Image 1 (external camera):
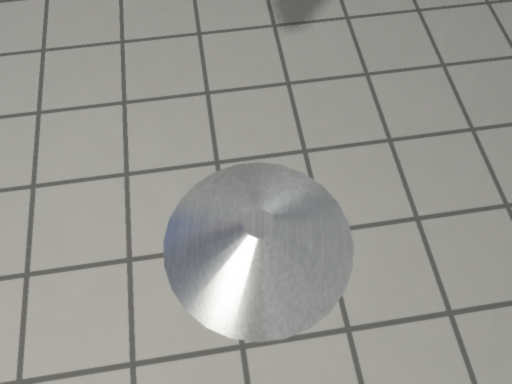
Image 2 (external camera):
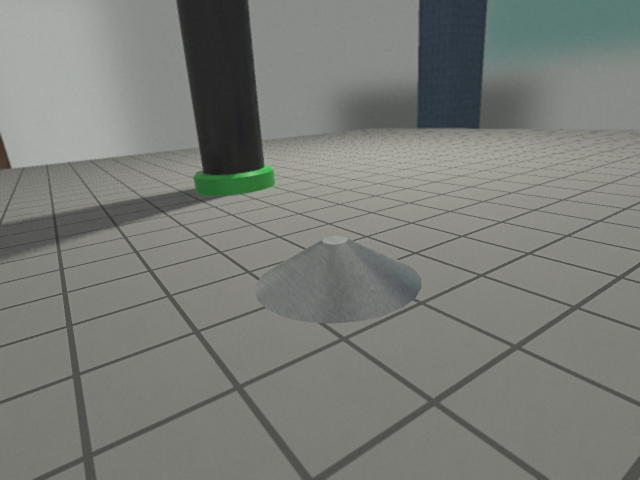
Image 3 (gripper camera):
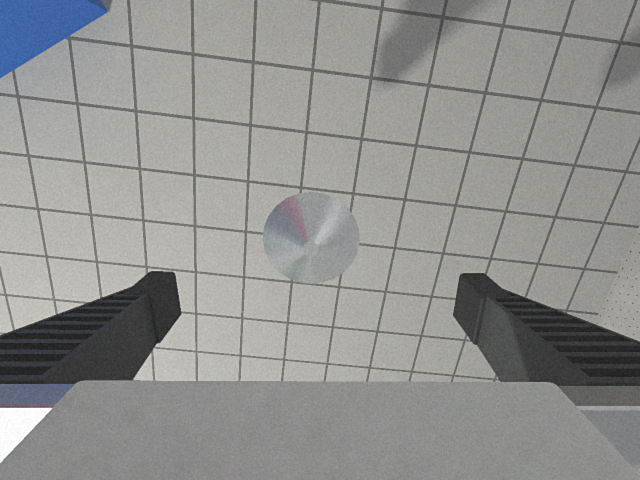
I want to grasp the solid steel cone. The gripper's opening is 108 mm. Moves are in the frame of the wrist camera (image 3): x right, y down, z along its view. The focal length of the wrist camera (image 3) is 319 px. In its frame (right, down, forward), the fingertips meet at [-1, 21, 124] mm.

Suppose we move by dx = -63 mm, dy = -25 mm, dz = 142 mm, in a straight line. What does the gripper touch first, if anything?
The solid steel cone
